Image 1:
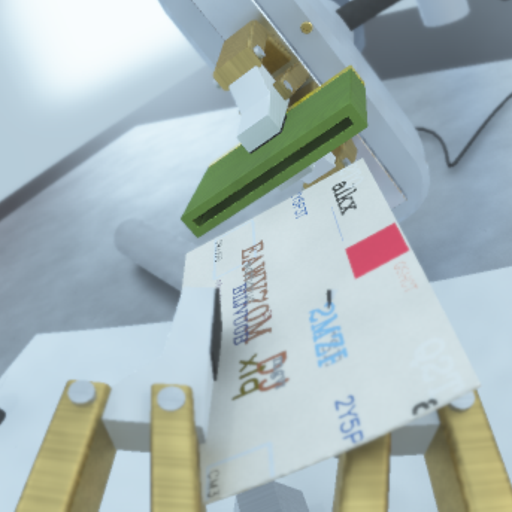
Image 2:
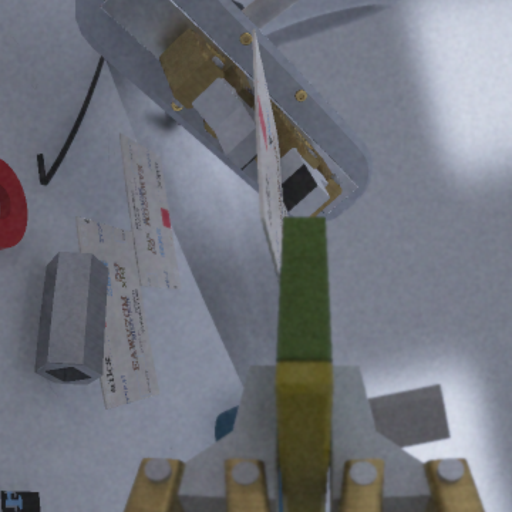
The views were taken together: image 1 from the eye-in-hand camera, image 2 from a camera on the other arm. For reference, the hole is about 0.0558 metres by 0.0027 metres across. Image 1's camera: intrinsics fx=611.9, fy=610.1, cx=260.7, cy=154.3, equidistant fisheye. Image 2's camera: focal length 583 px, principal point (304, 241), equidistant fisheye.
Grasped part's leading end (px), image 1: (273, 208)
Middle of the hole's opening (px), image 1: (268, 175)
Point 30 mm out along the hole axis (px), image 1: (252, 228)
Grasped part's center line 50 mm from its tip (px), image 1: (289, 321)
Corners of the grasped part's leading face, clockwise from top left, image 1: (190, 250), (357, 160), (359, 162), (192, 253)
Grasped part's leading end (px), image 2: (283, 295)
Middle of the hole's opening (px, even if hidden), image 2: (304, 327)
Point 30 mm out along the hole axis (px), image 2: (304, 245)
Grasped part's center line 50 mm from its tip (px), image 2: (272, 162)
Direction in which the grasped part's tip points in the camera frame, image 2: [0.09, 0.74, -0.67]
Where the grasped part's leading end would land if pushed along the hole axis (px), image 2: (282, 329)
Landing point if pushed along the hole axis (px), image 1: (278, 189)

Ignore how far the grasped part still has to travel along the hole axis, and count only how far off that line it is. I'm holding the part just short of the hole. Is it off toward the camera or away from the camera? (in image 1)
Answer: It's off away from the camera.

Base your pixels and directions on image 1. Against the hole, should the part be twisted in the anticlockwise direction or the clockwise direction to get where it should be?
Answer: anticlockwise

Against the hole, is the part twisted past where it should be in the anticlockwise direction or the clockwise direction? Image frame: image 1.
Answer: clockwise

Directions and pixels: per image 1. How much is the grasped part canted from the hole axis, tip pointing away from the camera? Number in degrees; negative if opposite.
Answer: 5

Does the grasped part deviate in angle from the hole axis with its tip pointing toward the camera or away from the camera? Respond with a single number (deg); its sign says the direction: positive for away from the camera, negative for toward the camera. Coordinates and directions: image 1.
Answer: 5

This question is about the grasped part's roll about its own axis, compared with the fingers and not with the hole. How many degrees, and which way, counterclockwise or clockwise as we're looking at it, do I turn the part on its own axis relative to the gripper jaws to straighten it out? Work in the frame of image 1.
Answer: 30 degrees clockwise

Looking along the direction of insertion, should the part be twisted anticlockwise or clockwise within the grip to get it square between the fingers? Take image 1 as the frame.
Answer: clockwise

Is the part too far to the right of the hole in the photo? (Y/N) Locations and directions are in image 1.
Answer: Y

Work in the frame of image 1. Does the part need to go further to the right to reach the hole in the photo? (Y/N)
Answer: N

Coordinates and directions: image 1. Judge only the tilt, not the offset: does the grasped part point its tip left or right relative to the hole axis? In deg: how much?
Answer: Left, 10 degrees

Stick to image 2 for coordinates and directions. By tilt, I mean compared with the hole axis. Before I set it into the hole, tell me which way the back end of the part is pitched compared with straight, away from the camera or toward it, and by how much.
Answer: Toward the camera by 10°

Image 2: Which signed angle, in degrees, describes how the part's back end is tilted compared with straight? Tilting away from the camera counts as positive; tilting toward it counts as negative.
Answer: -10°

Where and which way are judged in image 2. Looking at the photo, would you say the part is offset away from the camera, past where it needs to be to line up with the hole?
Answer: Yes
